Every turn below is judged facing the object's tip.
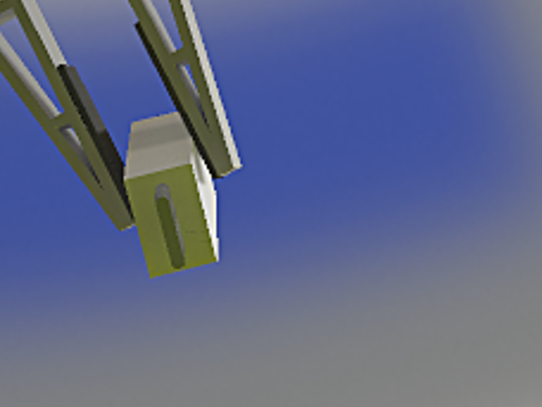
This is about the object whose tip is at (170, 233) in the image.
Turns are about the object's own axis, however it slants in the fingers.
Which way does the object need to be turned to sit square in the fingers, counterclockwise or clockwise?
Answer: counterclockwise
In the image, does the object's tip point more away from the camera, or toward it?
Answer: toward
